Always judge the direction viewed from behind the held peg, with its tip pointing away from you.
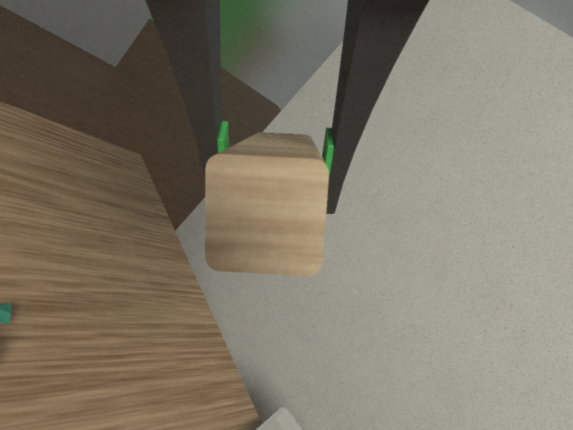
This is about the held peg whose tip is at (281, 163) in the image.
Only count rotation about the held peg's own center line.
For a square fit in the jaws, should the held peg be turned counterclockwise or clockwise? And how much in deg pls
1° clockwise

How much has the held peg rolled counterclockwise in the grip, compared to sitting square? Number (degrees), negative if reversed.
+1
